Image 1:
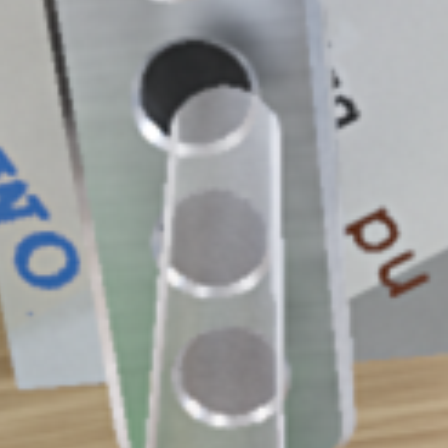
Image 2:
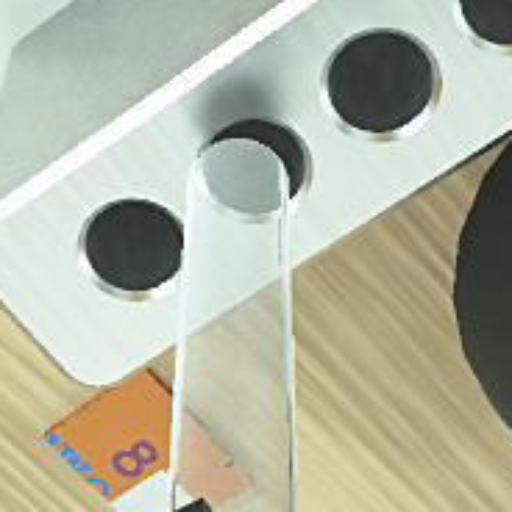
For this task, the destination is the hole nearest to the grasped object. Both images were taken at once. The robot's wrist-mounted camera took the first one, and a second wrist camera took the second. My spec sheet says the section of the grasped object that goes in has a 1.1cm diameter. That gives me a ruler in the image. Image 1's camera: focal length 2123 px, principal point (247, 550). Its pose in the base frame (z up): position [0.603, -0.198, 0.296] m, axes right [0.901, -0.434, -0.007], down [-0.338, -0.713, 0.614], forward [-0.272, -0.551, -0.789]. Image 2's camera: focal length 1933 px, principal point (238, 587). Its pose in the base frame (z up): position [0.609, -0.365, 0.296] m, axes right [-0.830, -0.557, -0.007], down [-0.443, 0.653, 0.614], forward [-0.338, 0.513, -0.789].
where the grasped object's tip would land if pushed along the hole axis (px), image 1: (226, 96)
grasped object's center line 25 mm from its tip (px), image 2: (235, 293)
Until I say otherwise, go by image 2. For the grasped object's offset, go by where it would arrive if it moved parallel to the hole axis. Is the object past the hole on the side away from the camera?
No
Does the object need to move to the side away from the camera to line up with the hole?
Yes
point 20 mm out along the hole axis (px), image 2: (253, 254)
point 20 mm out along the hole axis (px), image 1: (189, 191)
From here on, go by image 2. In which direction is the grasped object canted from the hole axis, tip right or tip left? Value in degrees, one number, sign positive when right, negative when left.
0
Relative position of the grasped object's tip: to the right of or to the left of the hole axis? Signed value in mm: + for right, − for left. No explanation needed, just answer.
-1.8
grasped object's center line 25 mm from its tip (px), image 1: (221, 260)
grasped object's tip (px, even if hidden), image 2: (237, 181)
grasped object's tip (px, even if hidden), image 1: (225, 133)
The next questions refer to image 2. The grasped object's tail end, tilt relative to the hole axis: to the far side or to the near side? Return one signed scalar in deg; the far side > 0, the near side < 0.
0
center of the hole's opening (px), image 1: (195, 97)
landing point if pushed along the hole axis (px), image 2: (238, 148)
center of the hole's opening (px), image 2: (254, 171)
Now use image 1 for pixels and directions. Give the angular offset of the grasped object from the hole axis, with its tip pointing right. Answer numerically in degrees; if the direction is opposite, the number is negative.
0
